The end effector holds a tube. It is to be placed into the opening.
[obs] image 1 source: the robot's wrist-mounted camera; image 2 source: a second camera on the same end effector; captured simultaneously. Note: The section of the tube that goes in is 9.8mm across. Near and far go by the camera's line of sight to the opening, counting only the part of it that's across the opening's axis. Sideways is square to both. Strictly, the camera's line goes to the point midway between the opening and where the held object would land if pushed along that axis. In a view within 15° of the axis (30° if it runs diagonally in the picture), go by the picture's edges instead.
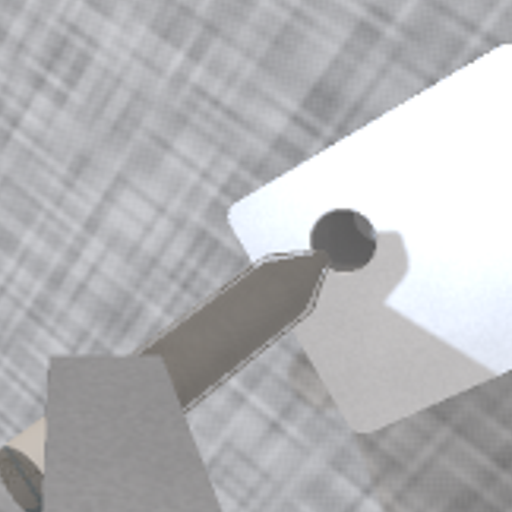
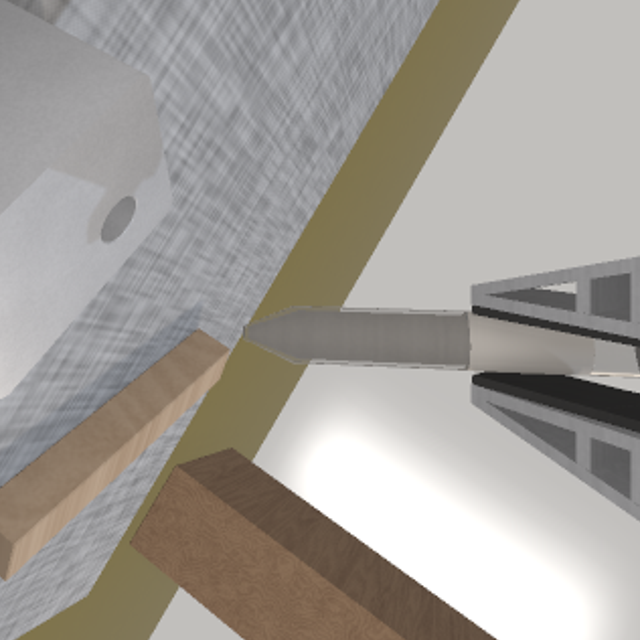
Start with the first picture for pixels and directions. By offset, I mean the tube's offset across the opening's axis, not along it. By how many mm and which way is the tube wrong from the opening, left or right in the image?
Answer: 4.4 mm right
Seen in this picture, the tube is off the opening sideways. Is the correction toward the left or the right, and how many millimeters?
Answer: Toward the left, 4.4 mm
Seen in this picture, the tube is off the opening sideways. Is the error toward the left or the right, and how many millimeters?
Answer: Toward the right, 4.4 mm
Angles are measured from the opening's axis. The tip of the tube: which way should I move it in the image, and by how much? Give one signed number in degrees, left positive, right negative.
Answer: 21.4°
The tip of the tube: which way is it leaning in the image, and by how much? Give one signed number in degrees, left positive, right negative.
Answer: -21.4°
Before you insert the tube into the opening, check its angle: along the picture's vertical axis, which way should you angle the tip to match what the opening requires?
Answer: Down
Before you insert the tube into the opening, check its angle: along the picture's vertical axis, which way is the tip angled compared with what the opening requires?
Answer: Up
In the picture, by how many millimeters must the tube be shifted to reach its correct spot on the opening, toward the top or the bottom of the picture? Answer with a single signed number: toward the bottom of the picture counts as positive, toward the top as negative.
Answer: +3.0 mm
